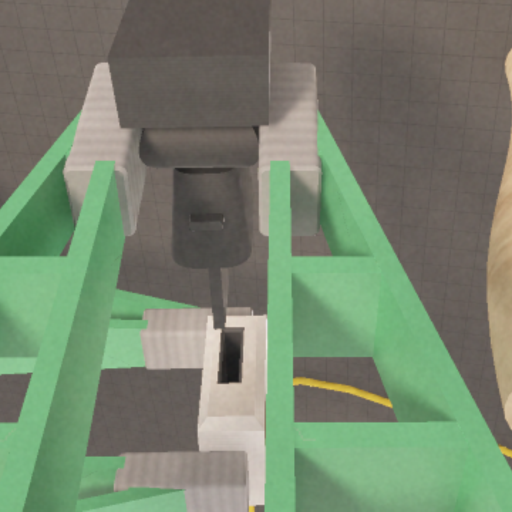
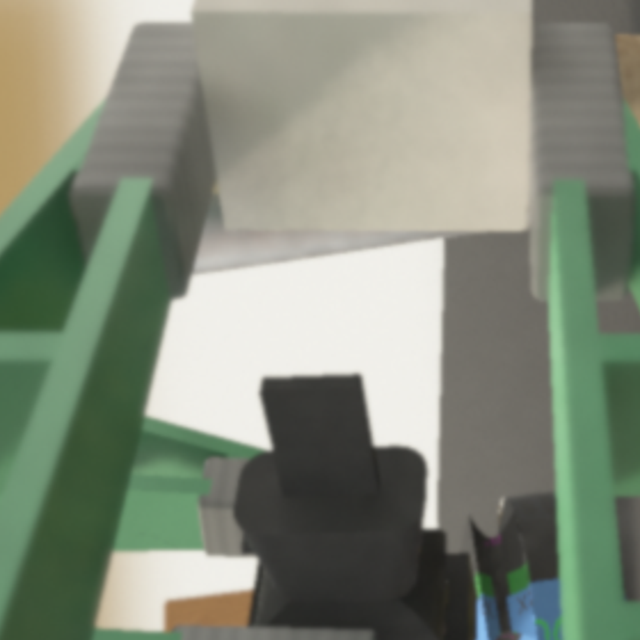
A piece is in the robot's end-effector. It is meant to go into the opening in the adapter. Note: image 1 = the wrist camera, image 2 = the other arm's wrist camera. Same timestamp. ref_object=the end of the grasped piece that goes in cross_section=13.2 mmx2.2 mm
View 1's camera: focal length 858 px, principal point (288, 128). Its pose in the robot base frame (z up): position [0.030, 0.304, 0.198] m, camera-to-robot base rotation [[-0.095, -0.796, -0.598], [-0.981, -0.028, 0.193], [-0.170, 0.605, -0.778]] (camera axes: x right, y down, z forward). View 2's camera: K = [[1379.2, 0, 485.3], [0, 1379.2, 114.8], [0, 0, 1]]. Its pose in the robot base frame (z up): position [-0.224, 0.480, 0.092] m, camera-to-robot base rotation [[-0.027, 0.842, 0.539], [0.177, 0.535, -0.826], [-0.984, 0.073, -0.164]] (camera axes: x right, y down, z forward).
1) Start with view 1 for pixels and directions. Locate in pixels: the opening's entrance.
(231, 354)

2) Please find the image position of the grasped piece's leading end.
(221, 306)

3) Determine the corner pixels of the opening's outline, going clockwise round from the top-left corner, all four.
(224, 329), (241, 329), (238, 380), (220, 381)

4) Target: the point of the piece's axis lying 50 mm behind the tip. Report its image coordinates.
(204, 89)

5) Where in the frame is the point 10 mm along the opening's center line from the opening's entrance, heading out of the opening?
(229, 325)

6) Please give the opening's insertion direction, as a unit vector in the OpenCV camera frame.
[0.00, 0.82, 0.58]

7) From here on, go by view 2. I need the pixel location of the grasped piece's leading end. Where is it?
(310, 381)

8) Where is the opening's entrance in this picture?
(403, 205)

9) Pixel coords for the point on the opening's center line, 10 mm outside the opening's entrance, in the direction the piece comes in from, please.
(406, 268)

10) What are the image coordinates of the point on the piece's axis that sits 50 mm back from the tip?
(355, 609)

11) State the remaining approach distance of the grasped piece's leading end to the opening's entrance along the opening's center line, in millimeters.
30 mm

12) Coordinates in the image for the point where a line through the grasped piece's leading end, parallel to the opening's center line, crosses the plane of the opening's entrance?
(289, 205)

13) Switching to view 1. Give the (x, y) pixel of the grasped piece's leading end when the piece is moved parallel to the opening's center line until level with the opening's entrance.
(228, 401)

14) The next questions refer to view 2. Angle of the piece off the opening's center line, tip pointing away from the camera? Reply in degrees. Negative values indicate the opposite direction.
1

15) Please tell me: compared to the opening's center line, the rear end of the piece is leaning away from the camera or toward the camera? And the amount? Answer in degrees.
Toward, 1 degree

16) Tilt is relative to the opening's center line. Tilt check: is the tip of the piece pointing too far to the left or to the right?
left

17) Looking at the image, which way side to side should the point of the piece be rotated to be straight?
Right

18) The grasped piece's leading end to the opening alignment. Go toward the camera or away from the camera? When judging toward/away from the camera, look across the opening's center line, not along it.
Toward

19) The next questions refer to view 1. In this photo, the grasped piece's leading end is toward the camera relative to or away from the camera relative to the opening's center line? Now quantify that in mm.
Toward, 13 mm

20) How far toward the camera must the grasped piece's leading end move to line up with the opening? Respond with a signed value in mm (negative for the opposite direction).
-13

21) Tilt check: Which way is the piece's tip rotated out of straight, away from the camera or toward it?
The tip is rotated 3° toward the camera.

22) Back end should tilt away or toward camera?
toward
